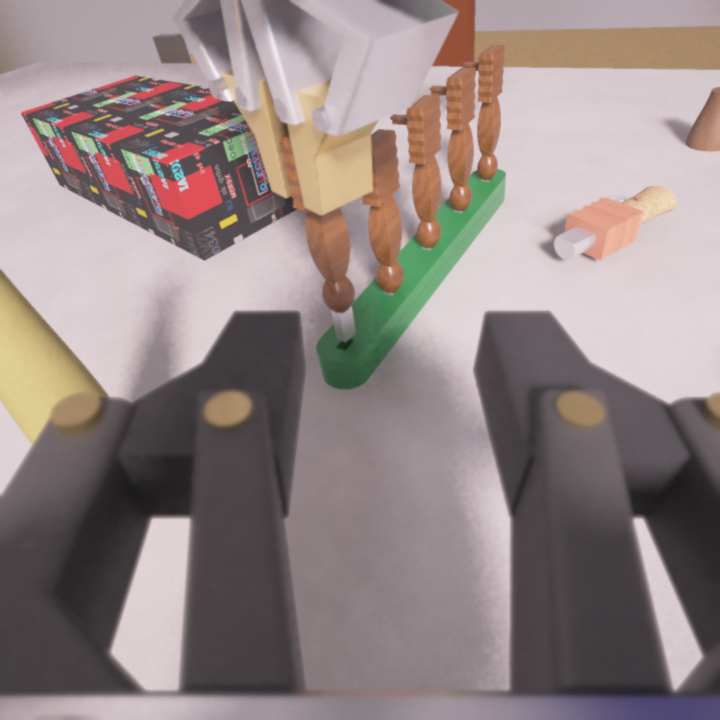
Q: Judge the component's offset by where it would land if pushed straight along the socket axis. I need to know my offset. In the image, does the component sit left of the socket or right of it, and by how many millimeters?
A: Right of it, 1.0 mm
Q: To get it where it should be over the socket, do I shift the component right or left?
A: left
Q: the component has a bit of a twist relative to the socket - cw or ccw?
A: cw
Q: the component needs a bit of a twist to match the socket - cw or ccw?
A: ccw
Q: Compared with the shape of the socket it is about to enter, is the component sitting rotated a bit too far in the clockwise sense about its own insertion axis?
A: Yes
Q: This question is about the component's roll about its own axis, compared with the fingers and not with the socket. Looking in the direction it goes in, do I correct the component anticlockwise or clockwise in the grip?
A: clockwise
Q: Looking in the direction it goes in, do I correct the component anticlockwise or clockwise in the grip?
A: clockwise
